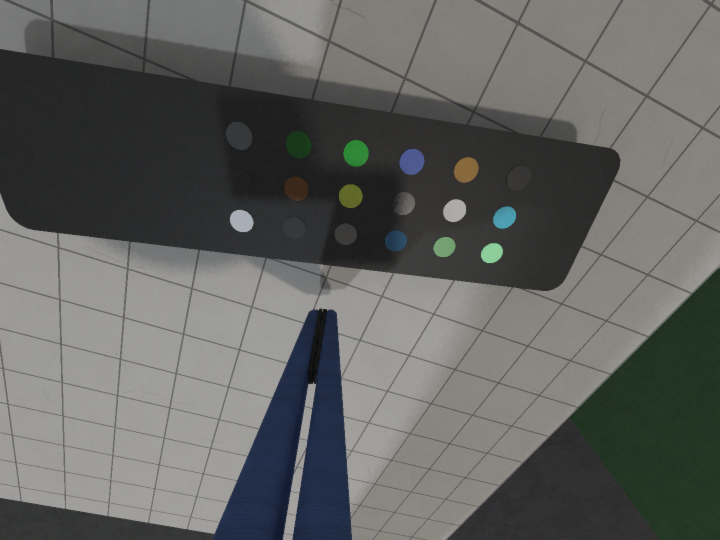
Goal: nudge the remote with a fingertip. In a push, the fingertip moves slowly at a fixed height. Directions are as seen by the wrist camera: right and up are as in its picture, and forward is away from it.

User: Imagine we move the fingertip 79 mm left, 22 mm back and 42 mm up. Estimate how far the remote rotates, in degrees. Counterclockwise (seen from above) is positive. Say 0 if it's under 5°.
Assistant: -8
